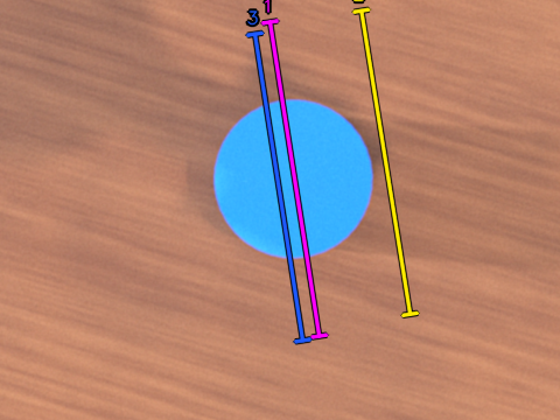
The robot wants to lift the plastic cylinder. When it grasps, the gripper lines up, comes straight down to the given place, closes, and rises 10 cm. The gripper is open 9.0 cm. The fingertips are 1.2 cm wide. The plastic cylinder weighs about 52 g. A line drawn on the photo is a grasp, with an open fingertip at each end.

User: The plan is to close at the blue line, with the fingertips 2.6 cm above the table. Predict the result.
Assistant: It's held firmly, and lifts cleanly.
